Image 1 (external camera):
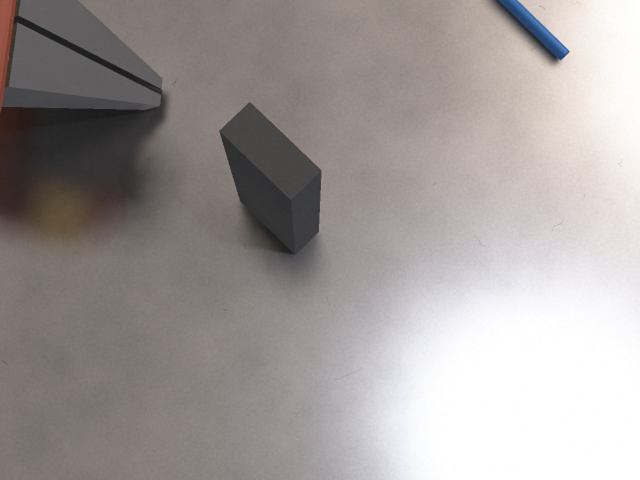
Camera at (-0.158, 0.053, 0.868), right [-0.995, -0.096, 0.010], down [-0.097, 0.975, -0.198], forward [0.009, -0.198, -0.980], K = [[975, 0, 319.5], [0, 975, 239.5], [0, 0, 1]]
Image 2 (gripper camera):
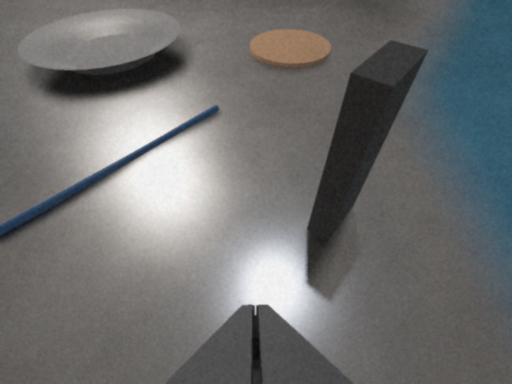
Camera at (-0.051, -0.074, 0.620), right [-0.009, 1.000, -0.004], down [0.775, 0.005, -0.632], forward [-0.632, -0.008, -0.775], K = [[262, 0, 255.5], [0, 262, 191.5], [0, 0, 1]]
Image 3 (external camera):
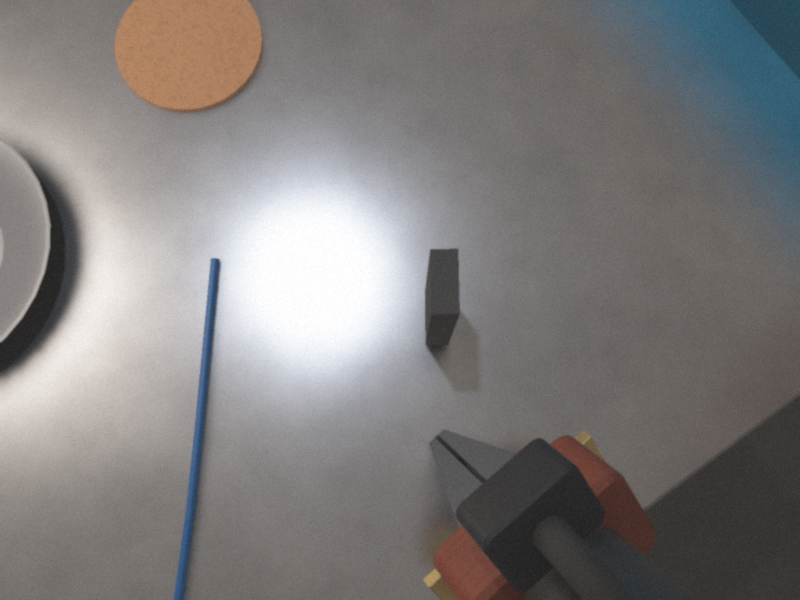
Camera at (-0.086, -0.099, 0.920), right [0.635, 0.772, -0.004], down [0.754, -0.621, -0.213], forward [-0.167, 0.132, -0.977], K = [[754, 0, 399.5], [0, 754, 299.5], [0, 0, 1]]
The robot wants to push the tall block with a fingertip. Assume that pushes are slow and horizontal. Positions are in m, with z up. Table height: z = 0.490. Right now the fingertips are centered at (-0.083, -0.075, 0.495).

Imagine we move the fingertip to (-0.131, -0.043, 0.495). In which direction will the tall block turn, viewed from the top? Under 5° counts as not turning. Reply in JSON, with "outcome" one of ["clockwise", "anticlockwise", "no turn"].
{"outcome": "clockwise"}

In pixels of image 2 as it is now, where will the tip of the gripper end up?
(312, 222)

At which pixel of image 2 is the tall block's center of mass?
(352, 162)
